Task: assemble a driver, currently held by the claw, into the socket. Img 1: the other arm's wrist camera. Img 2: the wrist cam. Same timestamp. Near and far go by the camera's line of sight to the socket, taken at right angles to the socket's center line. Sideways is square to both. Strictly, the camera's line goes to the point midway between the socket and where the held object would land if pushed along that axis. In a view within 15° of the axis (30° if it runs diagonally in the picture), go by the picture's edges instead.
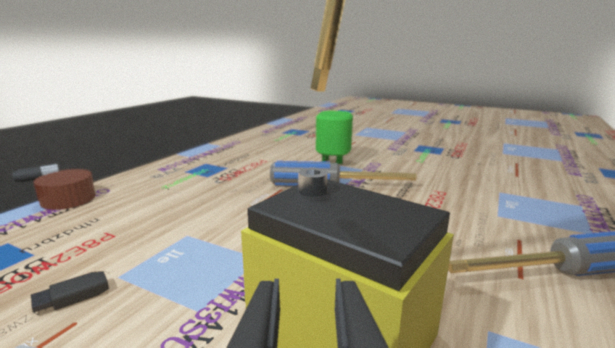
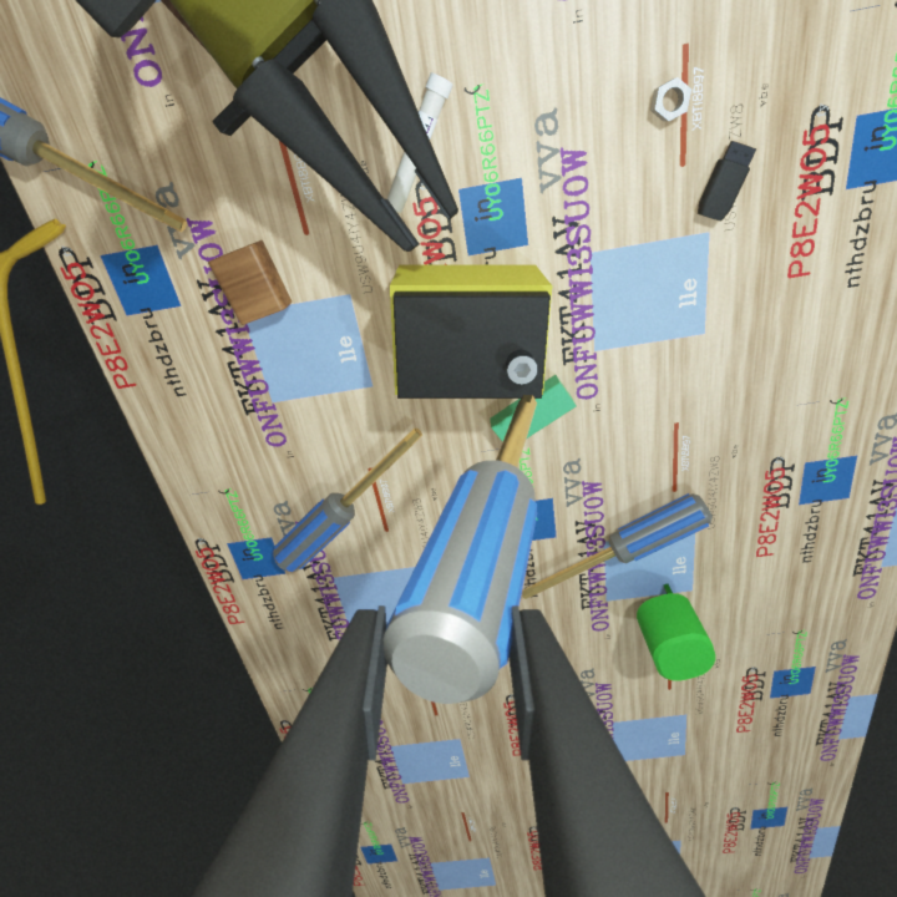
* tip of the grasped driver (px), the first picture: (317,89)
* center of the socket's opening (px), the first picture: (313,172)
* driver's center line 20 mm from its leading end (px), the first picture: (327,43)
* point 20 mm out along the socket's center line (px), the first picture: (313,132)
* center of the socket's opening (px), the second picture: (522,370)
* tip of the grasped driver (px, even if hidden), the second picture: (527,401)
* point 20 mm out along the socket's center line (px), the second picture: (527,385)
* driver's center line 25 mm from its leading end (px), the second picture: (520,424)
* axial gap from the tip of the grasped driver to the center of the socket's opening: 40.3 mm
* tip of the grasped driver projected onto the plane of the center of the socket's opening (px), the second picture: (517,369)
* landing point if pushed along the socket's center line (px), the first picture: (316,173)
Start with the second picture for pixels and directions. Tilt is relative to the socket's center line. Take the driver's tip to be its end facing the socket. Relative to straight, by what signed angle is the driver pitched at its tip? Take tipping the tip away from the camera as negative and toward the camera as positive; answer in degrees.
-7°
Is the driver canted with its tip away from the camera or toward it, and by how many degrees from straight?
Tip away from the camera, 7°
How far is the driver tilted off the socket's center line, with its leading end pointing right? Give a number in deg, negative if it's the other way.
13
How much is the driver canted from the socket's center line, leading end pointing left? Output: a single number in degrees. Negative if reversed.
-13
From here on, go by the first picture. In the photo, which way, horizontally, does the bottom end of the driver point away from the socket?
Left
